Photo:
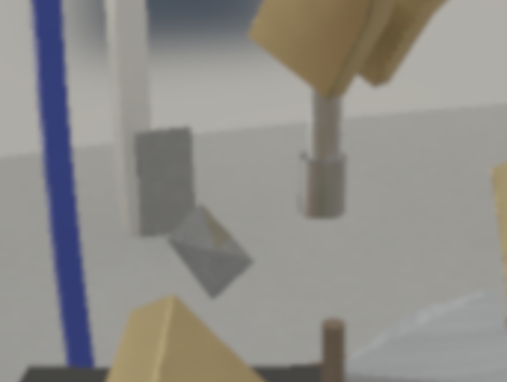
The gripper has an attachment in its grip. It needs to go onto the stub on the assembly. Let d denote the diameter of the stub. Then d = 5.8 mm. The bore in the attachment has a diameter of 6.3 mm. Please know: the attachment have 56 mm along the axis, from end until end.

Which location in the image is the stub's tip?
(333, 323)
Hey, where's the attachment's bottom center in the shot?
(321, 211)
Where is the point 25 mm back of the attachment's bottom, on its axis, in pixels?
(325, 105)
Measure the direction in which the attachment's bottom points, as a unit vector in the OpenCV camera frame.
[-0.04, 0.93, 0.37]
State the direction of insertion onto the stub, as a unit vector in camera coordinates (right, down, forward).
[0.01, 0.95, 0.31]
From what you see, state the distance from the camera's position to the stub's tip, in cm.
20.9 cm
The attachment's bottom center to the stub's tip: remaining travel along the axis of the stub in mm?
26 mm
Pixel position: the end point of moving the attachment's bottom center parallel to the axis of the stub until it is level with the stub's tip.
(323, 316)
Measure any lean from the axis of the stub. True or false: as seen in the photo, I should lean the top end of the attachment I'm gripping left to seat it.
True
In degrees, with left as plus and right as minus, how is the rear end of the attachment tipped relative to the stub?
-2.6°
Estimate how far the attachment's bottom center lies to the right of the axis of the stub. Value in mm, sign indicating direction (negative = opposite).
-2
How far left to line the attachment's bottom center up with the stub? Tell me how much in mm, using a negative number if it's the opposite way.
-2
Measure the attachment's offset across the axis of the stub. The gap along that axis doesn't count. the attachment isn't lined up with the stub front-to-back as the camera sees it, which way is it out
back, away from the camera
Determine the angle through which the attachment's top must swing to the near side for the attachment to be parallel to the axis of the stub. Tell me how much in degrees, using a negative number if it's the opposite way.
-4.2
